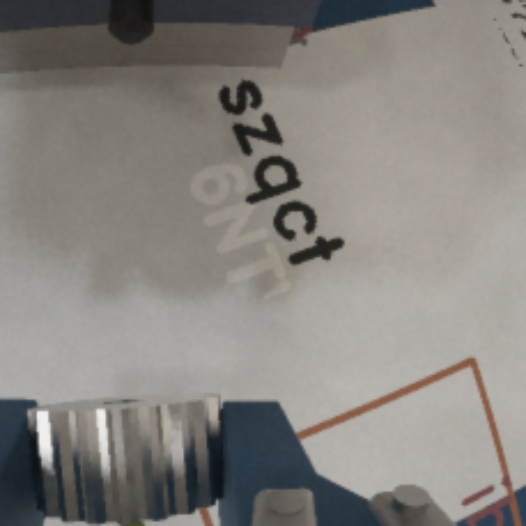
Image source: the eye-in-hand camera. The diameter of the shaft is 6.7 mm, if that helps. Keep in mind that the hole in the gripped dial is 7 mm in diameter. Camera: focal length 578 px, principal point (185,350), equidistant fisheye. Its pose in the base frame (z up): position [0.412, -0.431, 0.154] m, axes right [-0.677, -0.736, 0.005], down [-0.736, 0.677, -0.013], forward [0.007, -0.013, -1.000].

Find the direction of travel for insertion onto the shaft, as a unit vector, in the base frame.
[0.73, -0.68, 0.00]
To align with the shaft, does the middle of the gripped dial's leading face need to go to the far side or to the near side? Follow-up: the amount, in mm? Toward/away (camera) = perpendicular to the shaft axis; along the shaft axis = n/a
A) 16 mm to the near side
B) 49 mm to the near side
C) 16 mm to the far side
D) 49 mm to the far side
A
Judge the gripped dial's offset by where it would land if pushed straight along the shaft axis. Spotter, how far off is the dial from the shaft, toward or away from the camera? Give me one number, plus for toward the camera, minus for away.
-16 mm
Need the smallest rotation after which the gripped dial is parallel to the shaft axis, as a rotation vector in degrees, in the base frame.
[0, 0, -5]
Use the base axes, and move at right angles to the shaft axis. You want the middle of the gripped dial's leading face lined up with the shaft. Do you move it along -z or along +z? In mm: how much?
16 mm +z
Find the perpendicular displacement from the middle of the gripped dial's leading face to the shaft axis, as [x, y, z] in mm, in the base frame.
[-1.1, -1.2, 16.4]
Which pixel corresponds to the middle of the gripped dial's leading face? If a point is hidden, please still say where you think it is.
(123,401)
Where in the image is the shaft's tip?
(130,38)
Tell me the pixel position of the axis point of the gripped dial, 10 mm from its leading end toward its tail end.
(128,462)
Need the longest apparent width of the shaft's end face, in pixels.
26
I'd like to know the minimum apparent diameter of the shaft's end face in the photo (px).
13
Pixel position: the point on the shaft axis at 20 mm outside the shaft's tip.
(126,161)
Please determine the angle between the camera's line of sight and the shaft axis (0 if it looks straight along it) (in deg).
58
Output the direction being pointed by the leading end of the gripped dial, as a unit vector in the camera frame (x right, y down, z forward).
[-0.08, -1.00, 0.02]
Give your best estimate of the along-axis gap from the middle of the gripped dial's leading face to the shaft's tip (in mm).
54
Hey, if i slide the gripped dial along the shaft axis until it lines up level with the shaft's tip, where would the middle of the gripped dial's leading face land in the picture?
(129,86)
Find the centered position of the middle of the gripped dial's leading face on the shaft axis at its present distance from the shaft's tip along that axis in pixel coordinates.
(122,410)
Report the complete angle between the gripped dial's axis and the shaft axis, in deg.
5
